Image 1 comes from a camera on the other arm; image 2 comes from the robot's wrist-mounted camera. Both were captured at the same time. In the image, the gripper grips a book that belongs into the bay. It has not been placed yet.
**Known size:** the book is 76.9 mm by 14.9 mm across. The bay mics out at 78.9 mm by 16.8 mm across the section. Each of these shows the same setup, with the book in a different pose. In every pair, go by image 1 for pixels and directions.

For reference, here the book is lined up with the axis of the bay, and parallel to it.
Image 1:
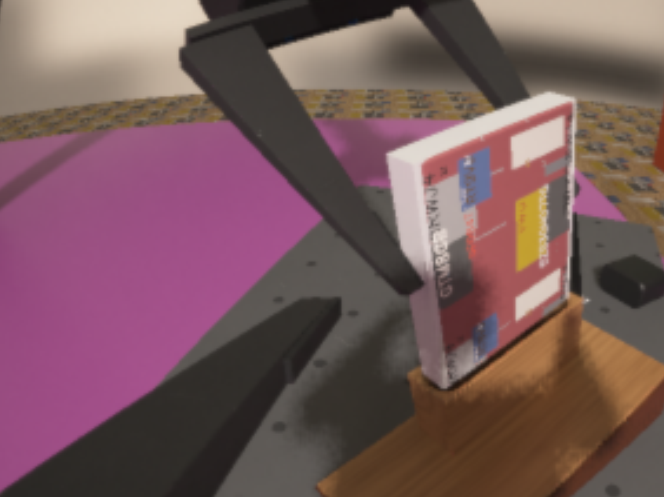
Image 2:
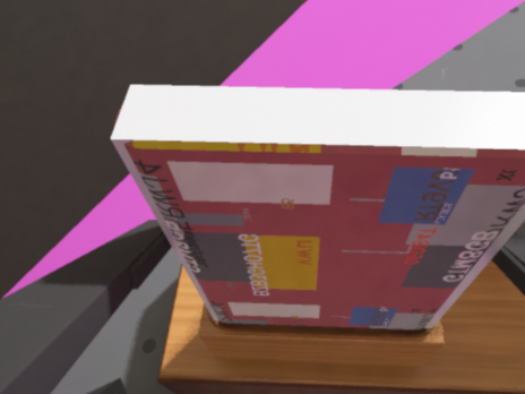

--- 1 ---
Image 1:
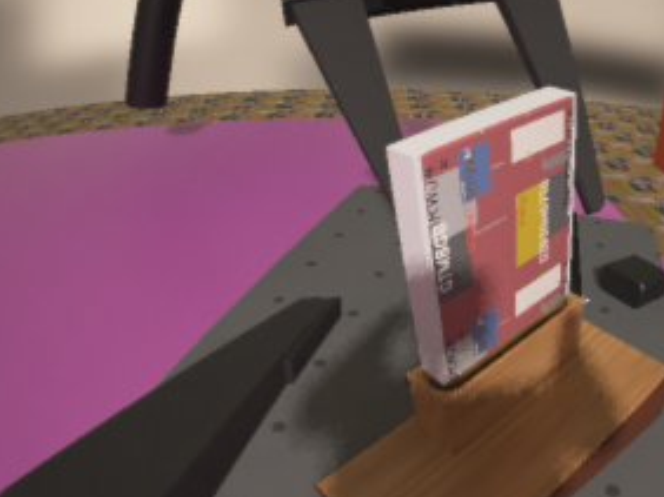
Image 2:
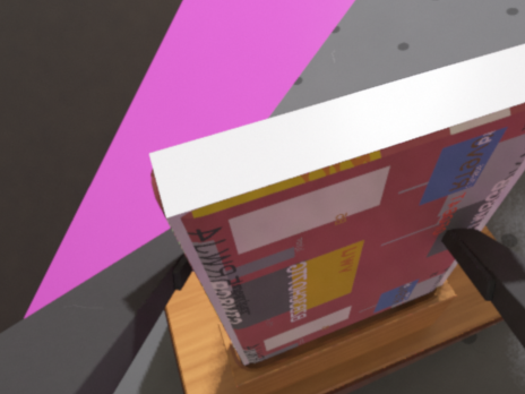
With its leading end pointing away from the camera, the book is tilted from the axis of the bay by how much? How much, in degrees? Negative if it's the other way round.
0
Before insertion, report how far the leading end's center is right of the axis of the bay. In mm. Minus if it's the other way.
0.1
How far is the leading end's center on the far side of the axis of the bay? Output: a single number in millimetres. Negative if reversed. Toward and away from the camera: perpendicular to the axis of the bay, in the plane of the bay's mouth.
0.3
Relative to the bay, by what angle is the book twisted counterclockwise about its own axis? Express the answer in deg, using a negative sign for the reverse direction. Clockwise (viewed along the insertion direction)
0
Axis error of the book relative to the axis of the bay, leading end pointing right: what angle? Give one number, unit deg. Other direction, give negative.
0
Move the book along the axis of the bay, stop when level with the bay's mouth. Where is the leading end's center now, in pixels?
(501, 333)

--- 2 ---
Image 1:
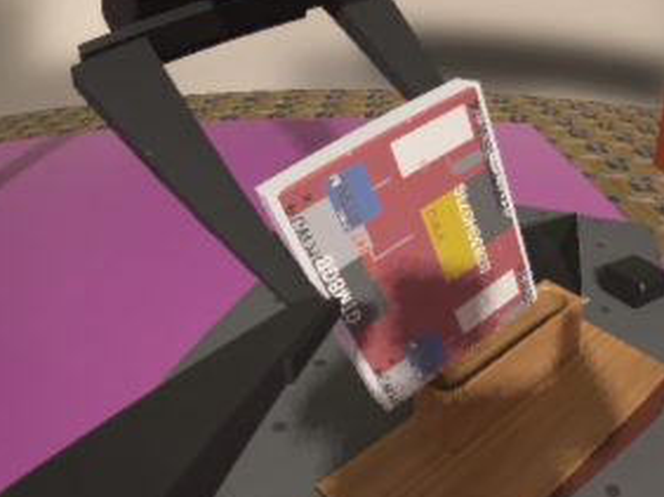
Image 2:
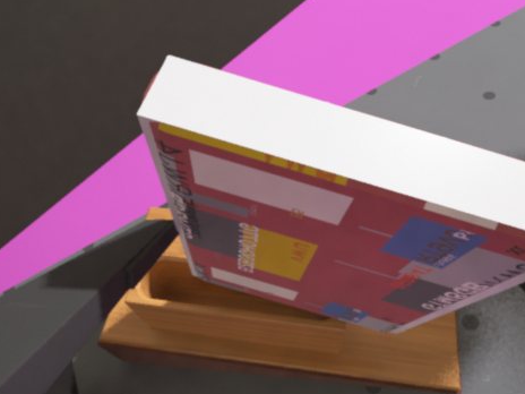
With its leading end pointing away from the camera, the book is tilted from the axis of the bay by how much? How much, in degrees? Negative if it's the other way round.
1
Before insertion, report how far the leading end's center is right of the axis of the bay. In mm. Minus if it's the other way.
-18.1
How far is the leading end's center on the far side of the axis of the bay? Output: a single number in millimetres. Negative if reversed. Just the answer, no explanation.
-15.0
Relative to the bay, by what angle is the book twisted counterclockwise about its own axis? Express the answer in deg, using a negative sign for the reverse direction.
-6
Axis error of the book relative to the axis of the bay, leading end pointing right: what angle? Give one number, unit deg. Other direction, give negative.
12
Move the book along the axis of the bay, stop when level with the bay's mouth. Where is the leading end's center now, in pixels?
(459, 361)

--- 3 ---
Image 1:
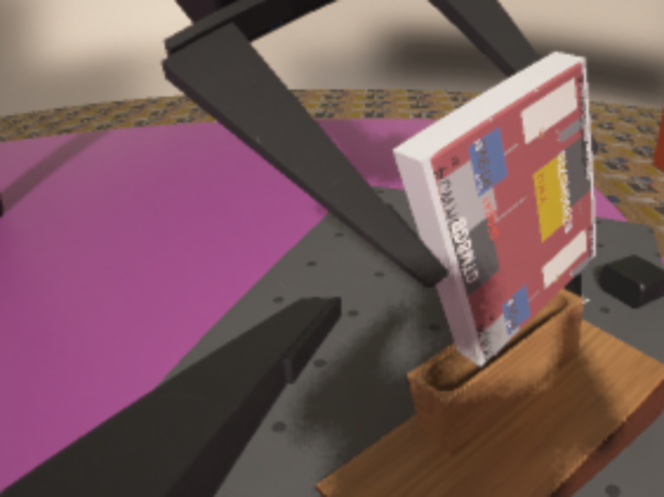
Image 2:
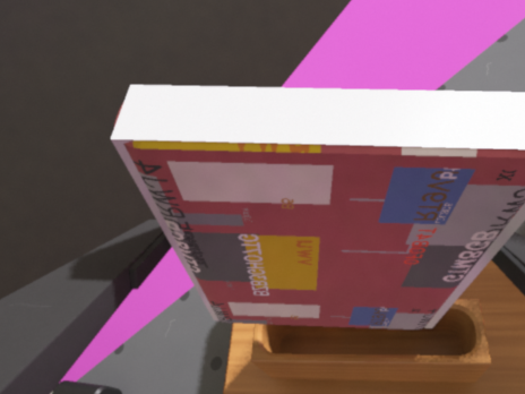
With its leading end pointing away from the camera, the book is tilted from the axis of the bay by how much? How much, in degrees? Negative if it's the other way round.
8
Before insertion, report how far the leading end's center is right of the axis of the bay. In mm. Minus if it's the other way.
13.2
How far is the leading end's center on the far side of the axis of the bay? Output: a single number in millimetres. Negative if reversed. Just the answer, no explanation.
6.9
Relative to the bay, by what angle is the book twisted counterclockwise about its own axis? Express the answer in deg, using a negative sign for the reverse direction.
1
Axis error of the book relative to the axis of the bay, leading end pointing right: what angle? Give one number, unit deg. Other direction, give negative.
6
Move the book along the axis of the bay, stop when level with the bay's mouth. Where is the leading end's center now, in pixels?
(531, 322)

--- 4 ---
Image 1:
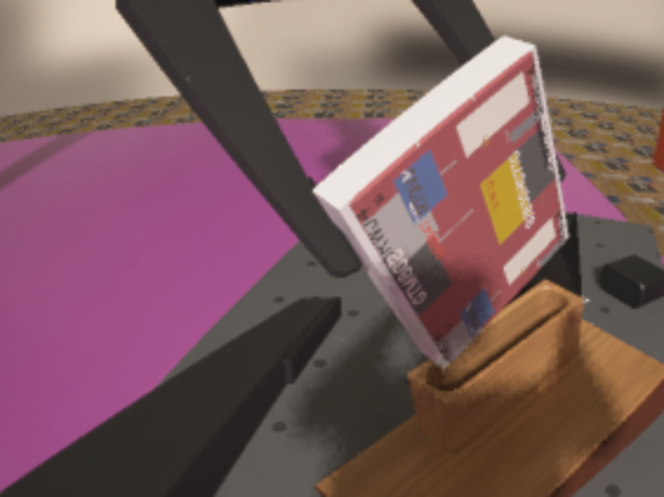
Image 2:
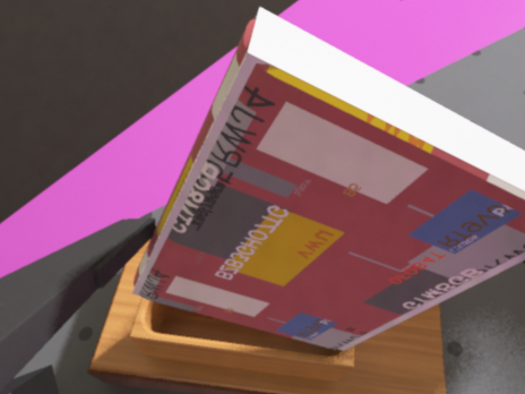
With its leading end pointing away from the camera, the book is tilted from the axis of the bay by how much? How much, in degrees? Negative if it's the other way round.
19
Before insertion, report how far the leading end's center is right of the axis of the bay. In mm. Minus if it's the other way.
-0.6
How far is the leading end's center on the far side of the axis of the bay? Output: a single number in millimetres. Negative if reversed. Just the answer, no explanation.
0.6
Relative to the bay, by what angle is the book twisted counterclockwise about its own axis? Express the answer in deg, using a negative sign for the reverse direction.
0
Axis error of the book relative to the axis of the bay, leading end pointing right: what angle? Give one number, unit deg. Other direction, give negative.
10
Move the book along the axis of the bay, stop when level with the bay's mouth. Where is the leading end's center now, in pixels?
(500, 332)

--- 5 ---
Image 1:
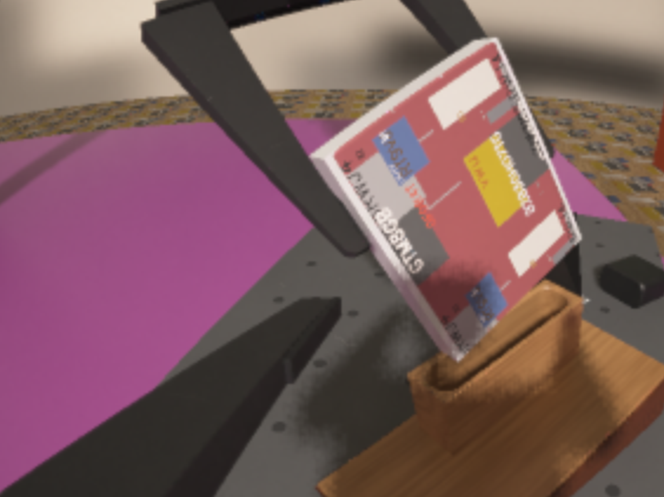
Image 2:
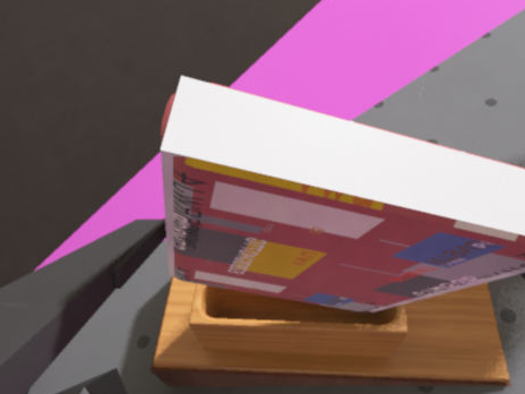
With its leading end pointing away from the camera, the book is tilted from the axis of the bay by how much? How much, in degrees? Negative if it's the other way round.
2
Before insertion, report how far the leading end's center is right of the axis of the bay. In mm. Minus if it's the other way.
6.0
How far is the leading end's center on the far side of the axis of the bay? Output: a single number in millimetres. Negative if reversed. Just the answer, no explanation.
5.1
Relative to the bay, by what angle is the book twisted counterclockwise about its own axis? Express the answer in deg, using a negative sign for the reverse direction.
-3
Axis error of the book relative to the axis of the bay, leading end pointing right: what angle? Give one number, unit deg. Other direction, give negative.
21
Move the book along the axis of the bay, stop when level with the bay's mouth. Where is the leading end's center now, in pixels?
(515, 325)
